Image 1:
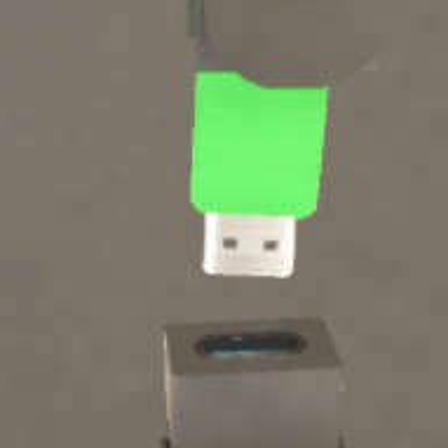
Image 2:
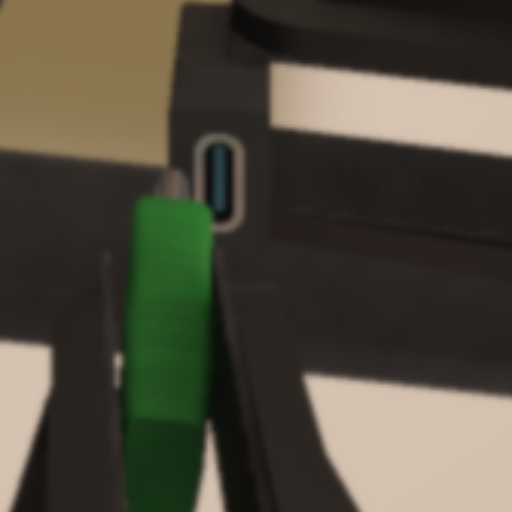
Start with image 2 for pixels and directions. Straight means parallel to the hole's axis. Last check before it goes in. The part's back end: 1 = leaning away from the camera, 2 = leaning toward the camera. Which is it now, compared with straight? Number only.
2
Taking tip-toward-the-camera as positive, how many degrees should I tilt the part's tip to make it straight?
3.6 degrees
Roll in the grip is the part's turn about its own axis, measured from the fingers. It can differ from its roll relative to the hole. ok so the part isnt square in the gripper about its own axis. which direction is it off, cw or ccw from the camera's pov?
cw
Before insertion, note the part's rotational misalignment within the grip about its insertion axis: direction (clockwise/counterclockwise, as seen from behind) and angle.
Clockwise, 4.8°
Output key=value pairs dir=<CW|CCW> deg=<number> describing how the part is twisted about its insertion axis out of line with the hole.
dir=CW deg=4.5
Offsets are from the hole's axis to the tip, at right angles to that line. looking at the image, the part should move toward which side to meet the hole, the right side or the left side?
the right side
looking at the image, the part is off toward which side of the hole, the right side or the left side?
the left side
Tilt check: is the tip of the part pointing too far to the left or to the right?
left
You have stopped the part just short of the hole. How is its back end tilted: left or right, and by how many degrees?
Right, 2.1°
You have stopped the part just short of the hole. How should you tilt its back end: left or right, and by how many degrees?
Left, 2.1°
